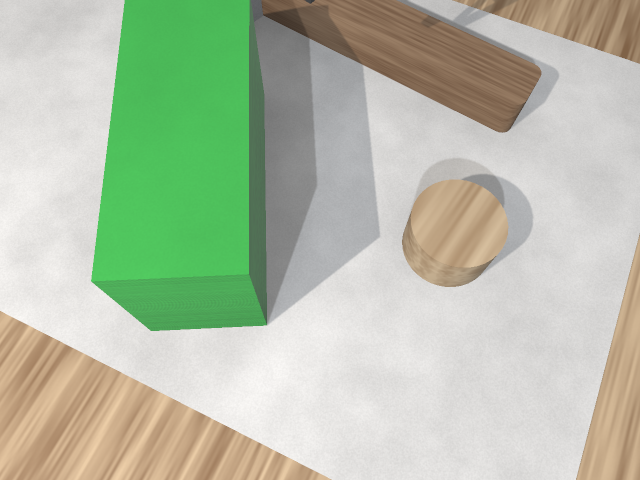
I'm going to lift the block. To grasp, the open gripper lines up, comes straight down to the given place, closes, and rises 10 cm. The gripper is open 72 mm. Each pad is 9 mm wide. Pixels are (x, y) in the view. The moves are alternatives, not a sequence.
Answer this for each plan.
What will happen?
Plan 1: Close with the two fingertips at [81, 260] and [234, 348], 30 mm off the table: It slips out of the fingers as they lift.
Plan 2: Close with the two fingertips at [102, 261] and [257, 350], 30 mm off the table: It slips out of the fingers as they lift.
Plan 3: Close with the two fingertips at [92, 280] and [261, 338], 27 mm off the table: It slips out of the fingers as they lift.
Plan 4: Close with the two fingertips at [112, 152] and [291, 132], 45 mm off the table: It's held firmly, and lifts cleanly.
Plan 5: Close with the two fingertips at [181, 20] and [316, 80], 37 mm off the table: It slips out of the fingers as they lift.
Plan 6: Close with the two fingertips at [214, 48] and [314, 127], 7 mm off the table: A finger hits the hammer on the way in.
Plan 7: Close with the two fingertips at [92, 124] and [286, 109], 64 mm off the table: It's held firmly, and lifts cleanly.
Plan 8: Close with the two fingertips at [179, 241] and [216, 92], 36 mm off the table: A finger hits the block on the way in.
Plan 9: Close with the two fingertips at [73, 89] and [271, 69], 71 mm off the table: The fingers miss it, and close on air.
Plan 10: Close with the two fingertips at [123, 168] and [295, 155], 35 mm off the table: It's held firmly, and lifts cleanly.
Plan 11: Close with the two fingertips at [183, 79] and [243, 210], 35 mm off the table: A finger hits the block on the way in.
